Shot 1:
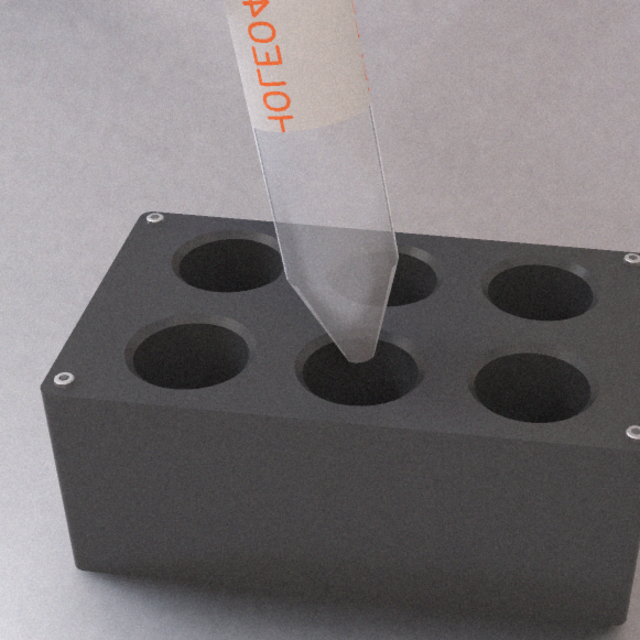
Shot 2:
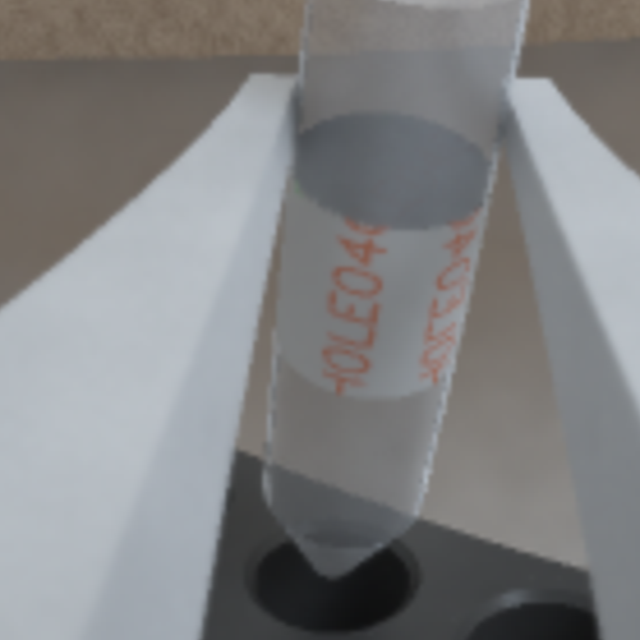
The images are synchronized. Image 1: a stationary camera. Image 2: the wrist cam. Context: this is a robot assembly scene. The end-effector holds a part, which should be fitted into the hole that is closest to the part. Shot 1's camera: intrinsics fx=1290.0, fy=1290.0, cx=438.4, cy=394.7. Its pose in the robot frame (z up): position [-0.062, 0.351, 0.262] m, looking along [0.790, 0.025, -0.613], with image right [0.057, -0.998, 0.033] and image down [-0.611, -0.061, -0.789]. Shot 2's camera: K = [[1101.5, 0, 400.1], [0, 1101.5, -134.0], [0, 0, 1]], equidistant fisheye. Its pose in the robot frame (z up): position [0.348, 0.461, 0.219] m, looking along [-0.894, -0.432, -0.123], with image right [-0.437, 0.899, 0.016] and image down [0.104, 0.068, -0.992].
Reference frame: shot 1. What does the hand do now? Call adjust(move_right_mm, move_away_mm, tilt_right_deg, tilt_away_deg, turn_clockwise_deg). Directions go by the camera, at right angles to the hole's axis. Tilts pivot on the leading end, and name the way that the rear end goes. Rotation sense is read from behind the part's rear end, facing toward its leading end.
adjust(-0.1, 0.0, 10, -10, 0)
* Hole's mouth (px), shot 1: x=360, y=365
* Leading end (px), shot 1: x=360, y=356
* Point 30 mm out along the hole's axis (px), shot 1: x=359, y=266
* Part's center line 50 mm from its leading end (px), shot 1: x=323, y=172
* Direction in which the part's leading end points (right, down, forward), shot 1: [0.15, 0.87, 0.48]
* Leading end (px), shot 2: x=331, y=562
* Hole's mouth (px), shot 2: x=332, y=573
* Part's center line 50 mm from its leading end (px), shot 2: x=357, y=396
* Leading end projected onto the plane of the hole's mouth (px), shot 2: x=331, y=573
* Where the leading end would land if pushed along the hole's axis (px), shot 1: x=360, y=365
